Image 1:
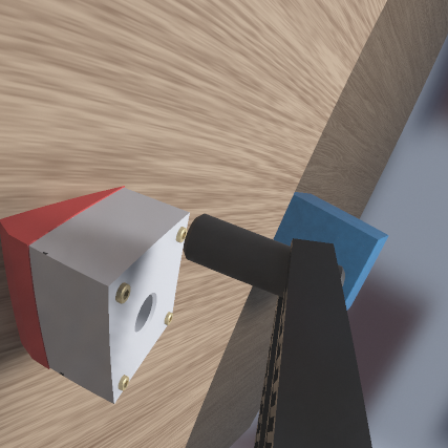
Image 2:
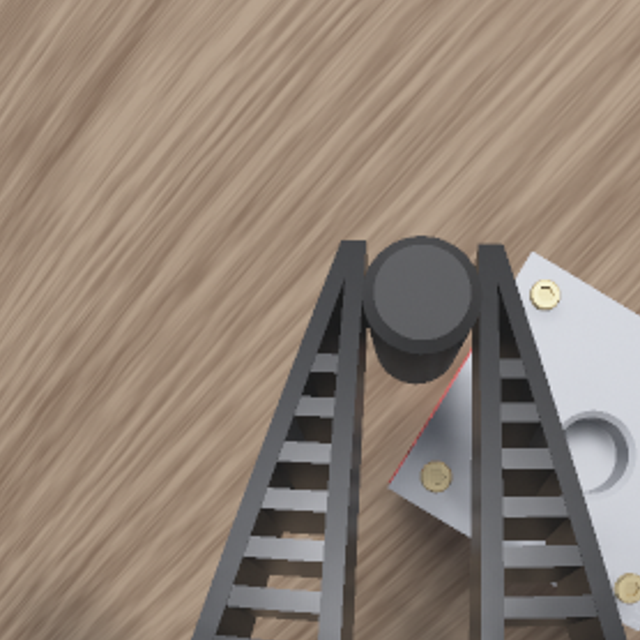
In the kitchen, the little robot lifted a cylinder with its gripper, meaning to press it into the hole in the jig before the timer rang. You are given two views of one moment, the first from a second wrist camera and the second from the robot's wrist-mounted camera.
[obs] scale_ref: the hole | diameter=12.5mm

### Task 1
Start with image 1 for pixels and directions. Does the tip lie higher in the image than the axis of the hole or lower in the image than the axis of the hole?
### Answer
higher
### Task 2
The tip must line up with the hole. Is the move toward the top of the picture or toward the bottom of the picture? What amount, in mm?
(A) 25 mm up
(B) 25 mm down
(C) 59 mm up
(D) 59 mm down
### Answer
B
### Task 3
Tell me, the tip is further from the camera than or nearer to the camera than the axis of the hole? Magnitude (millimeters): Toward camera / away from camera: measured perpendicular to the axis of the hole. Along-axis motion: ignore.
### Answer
nearer, 22 mm
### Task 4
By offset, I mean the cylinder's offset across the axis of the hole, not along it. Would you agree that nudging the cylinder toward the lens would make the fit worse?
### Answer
Yes
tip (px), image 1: [192, 234]
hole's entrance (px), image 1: [146, 314]
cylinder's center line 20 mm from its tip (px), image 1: [266, 264]
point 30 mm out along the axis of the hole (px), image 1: [236, 352]
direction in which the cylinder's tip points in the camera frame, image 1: [-0.93, -0.36, -0.04]
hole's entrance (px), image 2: [593, 455]
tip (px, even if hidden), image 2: [415, 343]
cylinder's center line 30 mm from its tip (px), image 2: [420, 306]
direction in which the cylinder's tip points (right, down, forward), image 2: [-0.02, 0.25, 0.97]
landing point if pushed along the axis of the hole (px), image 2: [415, 352]
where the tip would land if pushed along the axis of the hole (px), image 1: [155, 220]
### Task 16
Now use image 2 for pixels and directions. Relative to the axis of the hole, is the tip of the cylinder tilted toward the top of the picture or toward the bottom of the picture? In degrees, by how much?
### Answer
0°
